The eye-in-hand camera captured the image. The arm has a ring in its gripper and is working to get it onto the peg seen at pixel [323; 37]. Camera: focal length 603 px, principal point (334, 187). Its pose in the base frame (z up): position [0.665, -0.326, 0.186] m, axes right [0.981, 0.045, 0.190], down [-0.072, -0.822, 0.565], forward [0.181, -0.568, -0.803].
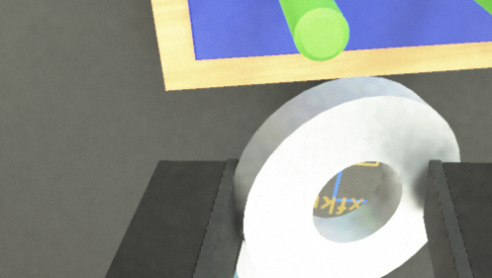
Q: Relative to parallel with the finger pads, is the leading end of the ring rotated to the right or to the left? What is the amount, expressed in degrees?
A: left, 23 deg

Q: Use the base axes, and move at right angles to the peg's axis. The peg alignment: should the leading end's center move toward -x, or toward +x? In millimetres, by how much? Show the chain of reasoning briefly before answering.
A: Move to the right ≈ 6.8 mm, along [0.93, 0.37, 0.00]
Move away from the viewer ≈ -20.3 mm, along [0.37, -0.93, 0.00]
x: 6.8 × 0.93 + -20.3 × 0.37 = -1.2 mm
Answer: -x, 1.2 mm

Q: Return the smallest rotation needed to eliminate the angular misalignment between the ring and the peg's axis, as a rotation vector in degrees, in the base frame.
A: [-1, -12, 0]

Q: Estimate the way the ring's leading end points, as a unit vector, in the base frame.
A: [-0.21, 0.01, -0.98]

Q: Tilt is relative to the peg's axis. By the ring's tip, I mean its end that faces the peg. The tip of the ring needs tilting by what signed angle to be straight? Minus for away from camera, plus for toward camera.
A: -5°

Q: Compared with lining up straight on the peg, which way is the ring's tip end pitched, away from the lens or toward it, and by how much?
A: Toward the lens, 5°

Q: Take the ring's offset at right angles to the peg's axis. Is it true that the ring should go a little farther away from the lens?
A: No

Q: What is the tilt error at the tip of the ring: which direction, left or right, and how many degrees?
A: Left, 11°

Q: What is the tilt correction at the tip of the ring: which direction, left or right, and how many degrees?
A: Right, 11°

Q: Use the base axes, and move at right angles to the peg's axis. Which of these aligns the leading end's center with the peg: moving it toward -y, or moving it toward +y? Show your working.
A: Move to the right ≈ 6.8 mm, along [0.93, 0.37, 0.00]
Move away from the viewer ≈ -20.3 mm, along [0.37, -0.93, 0.00]
y: 6.8 × 0.37 + -20.3 × -0.93 = 21.4 mm
Answer: +y

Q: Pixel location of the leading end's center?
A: (340, 179)

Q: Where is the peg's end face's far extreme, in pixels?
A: (329, 56)

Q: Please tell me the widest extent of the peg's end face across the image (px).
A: 42 px

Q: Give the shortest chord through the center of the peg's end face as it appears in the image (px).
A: 39 px

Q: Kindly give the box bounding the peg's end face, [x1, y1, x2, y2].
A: [302, 17, 343, 57]

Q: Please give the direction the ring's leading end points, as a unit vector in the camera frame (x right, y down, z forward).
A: [-0.39, -0.55, 0.74]

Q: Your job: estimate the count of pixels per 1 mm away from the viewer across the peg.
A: 5.2

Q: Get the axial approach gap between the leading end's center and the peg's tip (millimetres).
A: 14.8 mm

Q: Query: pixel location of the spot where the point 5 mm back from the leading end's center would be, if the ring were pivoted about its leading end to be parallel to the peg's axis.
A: (345, 195)

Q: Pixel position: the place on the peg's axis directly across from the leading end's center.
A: (338, 71)

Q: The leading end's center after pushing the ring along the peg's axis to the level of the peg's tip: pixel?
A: (325, 139)
